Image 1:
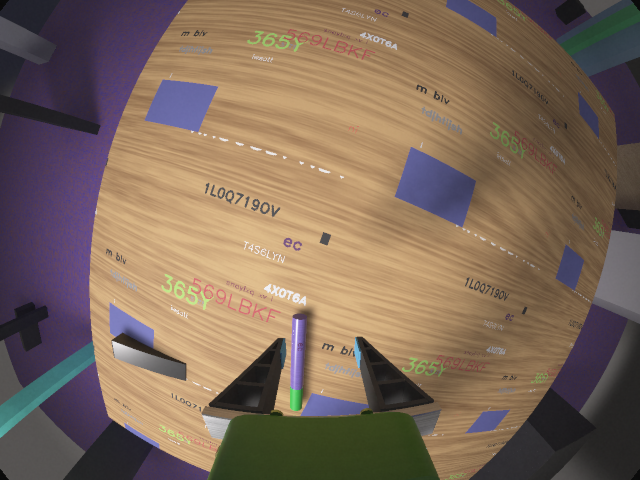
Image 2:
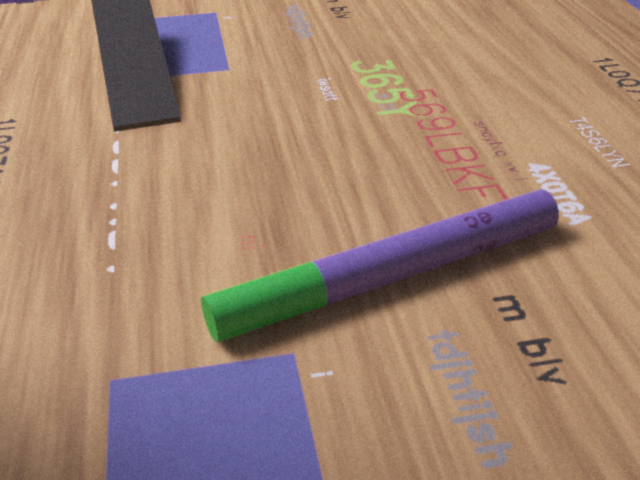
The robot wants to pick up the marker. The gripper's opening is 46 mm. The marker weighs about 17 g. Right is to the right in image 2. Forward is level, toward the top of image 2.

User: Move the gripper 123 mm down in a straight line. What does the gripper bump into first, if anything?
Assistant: The table
